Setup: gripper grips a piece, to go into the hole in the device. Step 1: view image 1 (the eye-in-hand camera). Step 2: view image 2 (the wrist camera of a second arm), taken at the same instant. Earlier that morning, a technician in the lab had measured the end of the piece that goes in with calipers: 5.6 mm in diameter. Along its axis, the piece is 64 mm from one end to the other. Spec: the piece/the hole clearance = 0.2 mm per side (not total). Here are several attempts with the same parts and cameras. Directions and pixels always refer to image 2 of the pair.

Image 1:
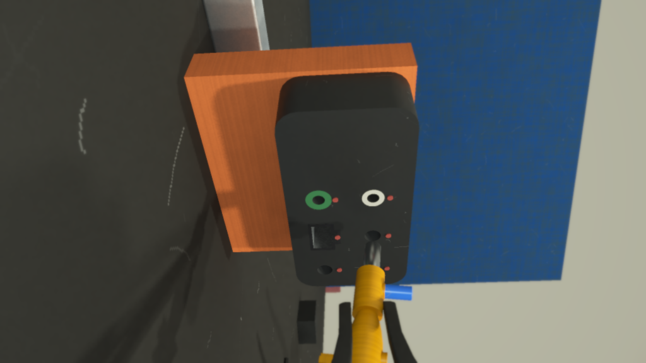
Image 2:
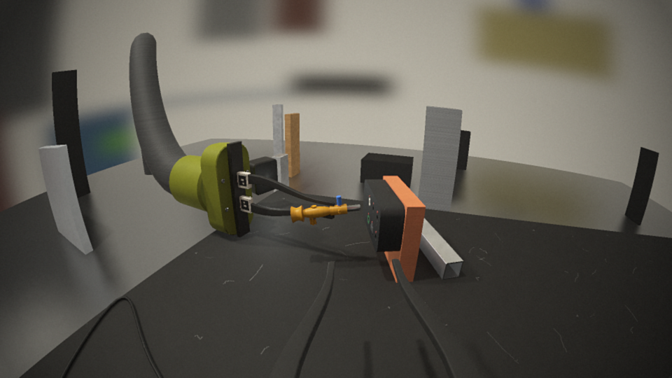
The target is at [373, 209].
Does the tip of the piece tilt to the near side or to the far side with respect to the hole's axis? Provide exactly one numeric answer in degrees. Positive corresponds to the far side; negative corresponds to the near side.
-5.1
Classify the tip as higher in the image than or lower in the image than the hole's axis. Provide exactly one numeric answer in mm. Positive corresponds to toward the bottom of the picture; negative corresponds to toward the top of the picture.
-2.1
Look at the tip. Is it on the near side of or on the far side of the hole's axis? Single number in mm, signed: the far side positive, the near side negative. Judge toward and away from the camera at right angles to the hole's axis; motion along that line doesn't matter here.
6.7
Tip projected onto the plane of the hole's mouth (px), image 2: [371, 207]

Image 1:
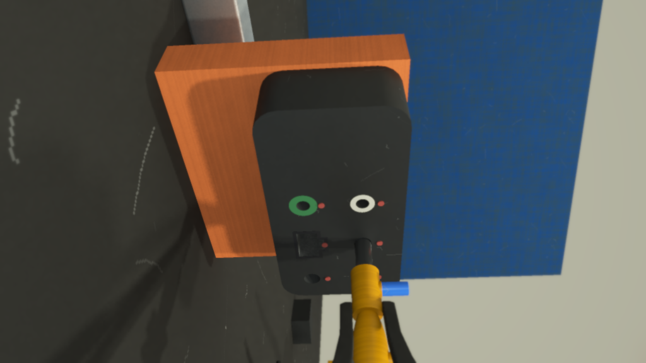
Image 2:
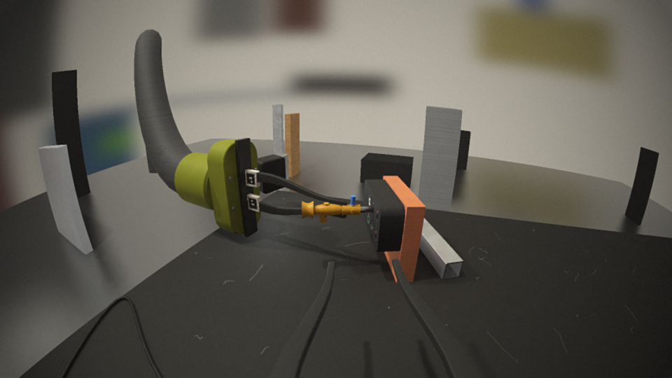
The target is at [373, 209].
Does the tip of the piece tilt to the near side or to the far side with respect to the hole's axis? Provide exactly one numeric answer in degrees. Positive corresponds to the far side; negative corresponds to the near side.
0.0
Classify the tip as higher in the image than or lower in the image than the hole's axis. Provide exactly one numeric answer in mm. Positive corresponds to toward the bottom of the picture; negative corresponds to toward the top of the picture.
0.0
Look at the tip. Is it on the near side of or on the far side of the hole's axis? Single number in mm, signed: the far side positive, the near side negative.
0.0
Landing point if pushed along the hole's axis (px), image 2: [373, 209]

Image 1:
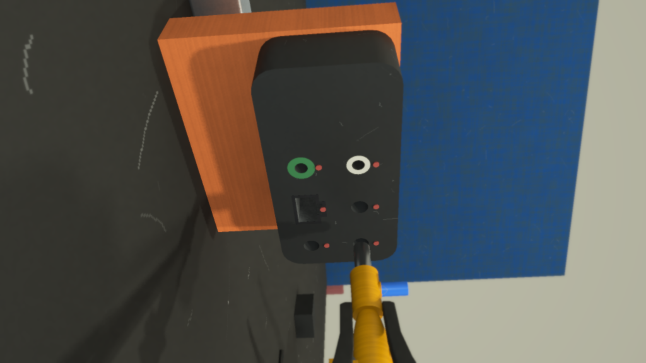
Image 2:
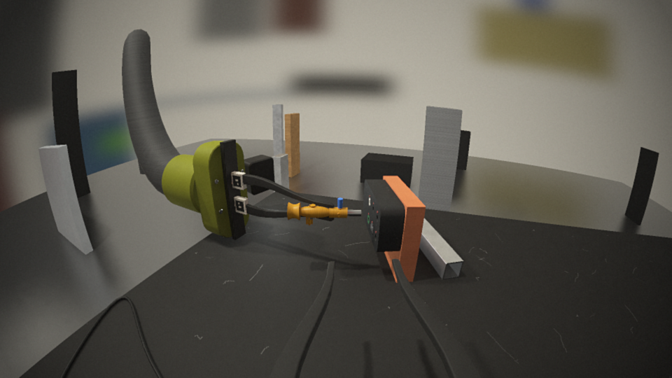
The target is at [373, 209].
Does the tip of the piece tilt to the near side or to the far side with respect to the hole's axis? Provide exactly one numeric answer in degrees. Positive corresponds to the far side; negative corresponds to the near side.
-2.3
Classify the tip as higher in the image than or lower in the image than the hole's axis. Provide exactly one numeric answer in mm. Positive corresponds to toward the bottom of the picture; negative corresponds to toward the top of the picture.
3.2
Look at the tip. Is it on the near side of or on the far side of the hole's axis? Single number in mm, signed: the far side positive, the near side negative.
-6.6
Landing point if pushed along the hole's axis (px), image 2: [374, 213]

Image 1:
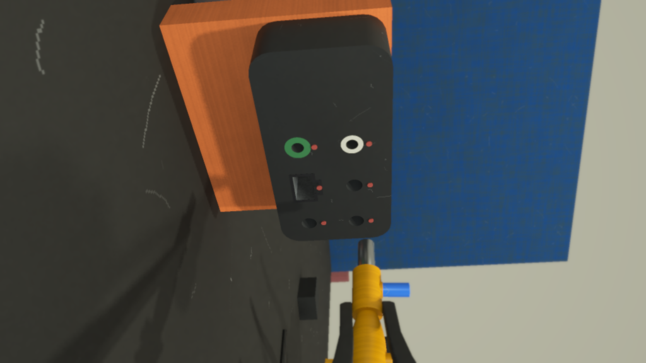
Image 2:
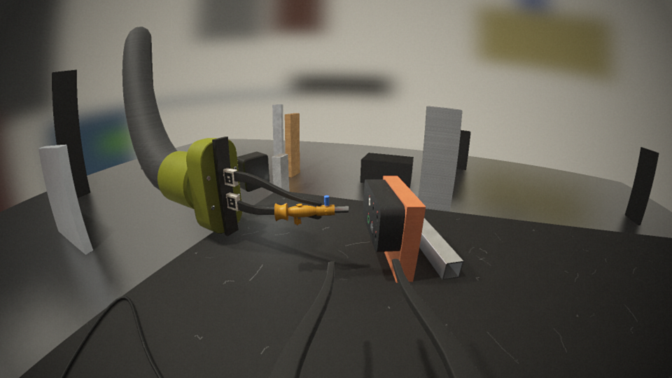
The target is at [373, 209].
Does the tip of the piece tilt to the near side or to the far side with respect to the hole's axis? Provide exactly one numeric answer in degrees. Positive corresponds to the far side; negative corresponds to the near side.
-1.2
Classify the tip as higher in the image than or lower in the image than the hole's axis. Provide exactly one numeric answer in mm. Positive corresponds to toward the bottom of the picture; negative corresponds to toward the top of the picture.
-0.3
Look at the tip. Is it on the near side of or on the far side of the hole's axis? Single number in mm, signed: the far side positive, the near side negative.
-6.4
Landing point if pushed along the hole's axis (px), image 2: [374, 209]

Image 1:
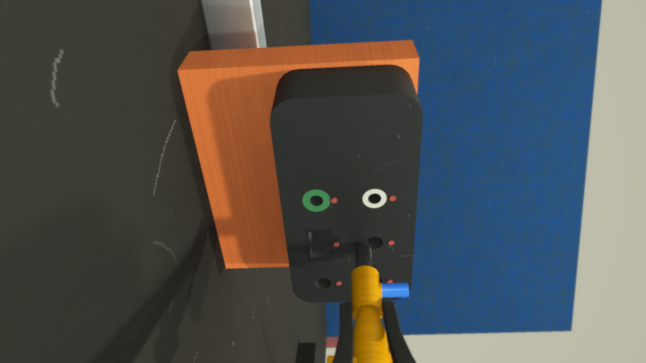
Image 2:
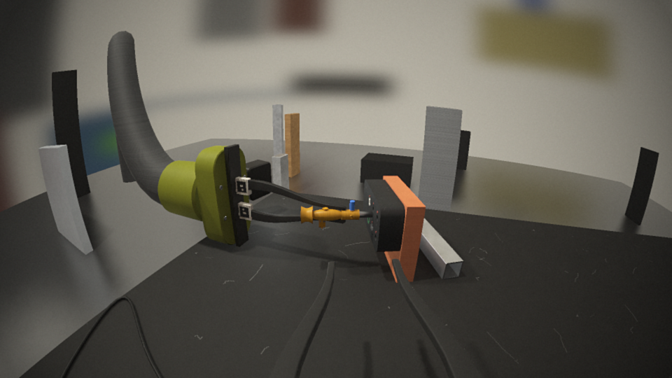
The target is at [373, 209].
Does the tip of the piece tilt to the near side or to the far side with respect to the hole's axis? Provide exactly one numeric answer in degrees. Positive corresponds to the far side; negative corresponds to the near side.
0.0
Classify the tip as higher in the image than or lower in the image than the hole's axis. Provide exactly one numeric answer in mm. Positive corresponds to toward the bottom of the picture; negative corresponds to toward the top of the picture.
4.5
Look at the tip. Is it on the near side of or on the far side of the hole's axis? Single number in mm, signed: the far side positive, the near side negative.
-0.2
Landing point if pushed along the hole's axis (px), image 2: [373, 214]
